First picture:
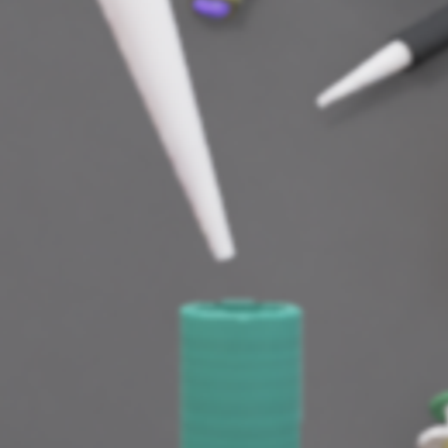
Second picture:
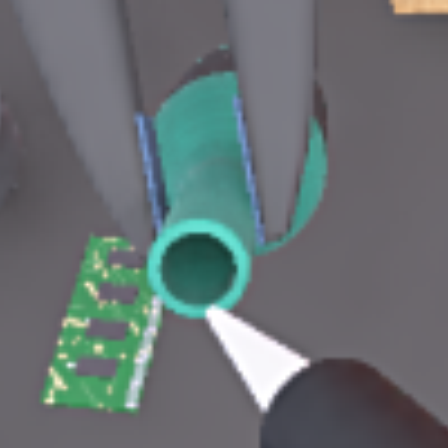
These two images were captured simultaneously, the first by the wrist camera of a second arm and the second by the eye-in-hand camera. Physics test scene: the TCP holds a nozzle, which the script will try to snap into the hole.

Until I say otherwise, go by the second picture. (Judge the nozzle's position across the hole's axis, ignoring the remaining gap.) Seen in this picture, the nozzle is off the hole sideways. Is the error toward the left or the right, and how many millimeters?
Toward the right, 4.3 mm

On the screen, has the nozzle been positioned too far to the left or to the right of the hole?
It has been positioned too far to the right.

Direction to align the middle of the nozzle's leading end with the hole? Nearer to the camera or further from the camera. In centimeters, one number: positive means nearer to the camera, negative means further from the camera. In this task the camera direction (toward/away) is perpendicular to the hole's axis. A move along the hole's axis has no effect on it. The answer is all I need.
0.42

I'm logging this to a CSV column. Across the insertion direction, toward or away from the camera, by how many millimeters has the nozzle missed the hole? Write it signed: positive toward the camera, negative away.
-4.2

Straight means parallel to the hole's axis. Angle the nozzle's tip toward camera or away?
toward

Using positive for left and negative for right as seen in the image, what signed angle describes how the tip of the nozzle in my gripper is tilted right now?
19°

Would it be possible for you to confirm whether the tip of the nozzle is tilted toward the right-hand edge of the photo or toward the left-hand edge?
It is tilted toward the left-hand edge.
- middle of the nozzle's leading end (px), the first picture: [225, 257]
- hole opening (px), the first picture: [240, 308]
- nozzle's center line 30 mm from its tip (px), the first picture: [153, 52]
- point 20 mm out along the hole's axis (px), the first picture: [240, 157]
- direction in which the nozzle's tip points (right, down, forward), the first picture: [0.33, 0.94, -0.03]
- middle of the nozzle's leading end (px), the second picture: [213, 313]
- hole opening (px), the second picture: [198, 269]
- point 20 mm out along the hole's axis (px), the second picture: [186, 304]
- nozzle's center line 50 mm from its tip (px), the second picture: [321, 420]
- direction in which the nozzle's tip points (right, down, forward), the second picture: [-0.32, -0.13, 0.94]
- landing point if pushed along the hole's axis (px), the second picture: [216, 302]
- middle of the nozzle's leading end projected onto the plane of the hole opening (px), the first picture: [225, 303]

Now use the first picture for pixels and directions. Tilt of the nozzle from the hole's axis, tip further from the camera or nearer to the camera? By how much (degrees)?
nearer, 3°

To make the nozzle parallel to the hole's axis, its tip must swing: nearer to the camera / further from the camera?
further
